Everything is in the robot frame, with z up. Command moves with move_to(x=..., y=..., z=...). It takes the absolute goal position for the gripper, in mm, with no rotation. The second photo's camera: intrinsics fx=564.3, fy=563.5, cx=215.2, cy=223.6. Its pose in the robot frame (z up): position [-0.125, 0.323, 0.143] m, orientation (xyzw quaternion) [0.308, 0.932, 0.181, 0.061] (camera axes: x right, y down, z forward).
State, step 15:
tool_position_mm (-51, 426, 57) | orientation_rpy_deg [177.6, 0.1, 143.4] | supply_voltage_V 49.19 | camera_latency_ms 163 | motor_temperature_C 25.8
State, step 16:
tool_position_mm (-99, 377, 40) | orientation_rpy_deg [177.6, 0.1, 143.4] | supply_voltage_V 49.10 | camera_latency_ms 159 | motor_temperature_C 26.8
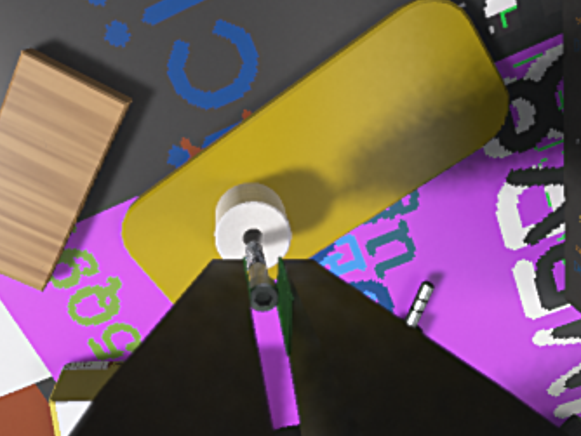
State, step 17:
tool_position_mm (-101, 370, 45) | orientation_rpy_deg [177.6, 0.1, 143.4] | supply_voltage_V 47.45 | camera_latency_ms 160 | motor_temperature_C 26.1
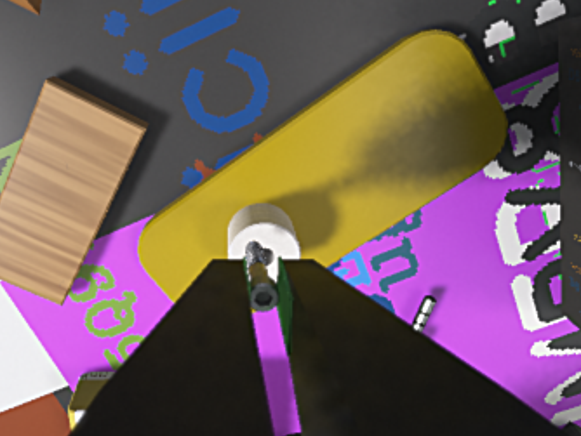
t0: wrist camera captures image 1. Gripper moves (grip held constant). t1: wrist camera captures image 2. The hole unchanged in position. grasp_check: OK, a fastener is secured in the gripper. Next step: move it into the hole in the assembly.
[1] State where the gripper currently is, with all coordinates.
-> (-101, 370, 45)
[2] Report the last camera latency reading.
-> 160 ms
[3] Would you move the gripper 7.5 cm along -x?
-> move_to(x=-176, y=370, z=45)
